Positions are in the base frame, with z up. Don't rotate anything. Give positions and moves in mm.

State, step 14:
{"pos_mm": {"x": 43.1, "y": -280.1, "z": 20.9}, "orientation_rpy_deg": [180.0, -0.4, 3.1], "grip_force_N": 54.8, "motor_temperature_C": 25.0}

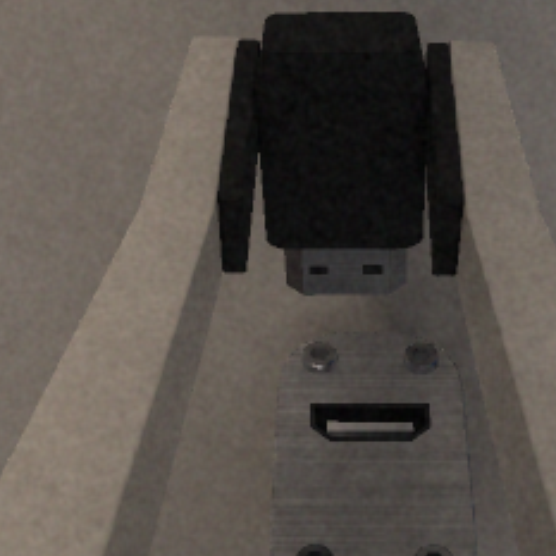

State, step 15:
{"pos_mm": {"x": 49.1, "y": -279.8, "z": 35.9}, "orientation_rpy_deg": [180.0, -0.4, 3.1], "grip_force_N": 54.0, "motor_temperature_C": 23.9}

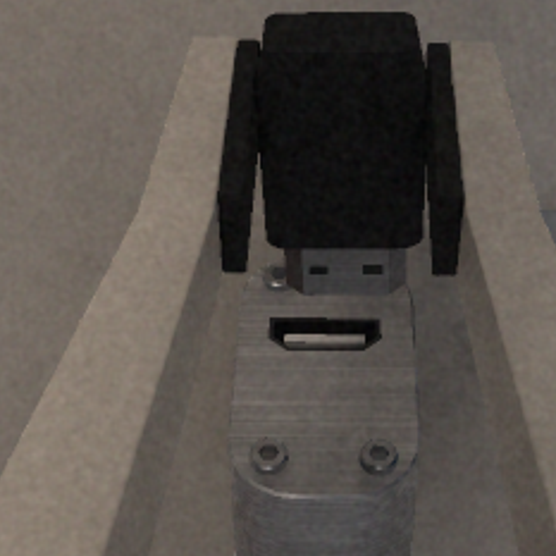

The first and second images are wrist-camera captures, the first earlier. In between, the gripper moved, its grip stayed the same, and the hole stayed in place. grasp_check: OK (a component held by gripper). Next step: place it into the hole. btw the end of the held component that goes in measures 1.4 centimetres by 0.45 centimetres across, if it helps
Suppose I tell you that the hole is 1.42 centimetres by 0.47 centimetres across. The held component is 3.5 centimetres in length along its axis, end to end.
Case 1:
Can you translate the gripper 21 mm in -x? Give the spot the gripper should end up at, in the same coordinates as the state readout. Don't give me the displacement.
{"x": 28.1, "y": -279.8, "z": 35.9}
